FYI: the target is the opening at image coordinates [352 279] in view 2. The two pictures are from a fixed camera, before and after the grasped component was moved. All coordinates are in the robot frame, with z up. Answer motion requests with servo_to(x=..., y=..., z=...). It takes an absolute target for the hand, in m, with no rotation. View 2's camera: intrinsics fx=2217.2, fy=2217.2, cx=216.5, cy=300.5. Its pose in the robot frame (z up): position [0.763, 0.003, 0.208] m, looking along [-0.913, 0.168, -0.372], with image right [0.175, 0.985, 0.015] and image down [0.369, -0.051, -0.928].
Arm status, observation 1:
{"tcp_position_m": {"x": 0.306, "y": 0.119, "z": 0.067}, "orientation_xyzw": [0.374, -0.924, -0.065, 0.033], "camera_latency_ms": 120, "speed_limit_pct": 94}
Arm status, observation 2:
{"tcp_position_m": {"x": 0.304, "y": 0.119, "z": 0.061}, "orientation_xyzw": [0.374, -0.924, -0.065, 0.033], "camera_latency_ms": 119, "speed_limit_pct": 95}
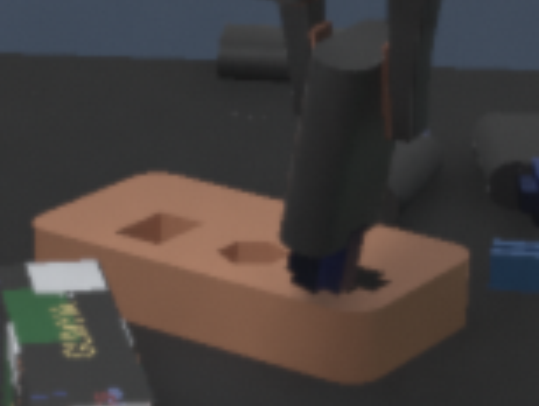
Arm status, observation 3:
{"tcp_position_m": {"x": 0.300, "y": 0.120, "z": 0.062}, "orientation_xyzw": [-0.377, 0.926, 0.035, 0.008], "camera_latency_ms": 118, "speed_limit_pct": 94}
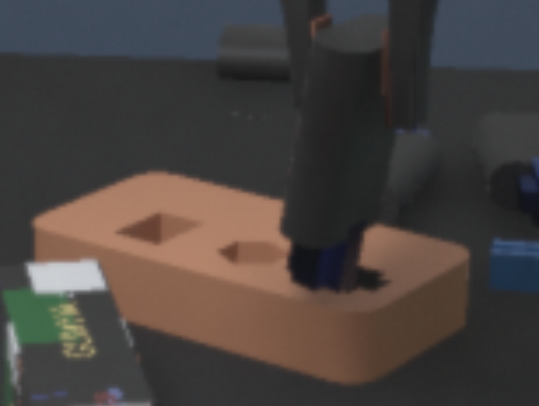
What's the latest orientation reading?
[-0.377, 0.926, 0.035, 0.008]
